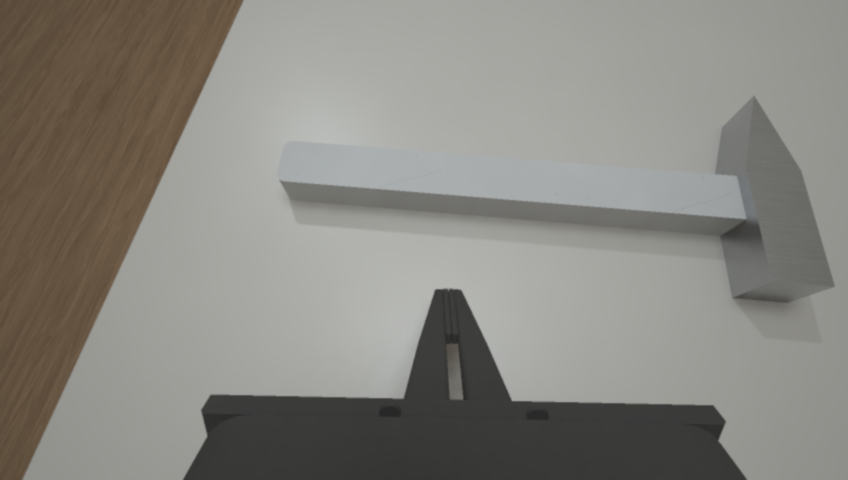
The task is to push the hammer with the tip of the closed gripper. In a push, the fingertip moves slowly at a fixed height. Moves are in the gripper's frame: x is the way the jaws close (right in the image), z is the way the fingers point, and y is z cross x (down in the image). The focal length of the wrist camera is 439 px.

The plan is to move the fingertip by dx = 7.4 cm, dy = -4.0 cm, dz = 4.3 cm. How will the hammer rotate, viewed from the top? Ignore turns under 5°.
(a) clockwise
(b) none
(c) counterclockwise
a

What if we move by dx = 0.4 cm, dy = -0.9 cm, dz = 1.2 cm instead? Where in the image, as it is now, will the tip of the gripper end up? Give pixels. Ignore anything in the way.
(458, 260)

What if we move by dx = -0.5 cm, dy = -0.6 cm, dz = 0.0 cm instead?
(436, 280)

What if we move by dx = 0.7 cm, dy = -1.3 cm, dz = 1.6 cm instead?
(464, 246)

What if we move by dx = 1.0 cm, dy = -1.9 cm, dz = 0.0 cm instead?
(476, 250)

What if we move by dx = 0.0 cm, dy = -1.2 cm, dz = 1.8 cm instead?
(447, 245)
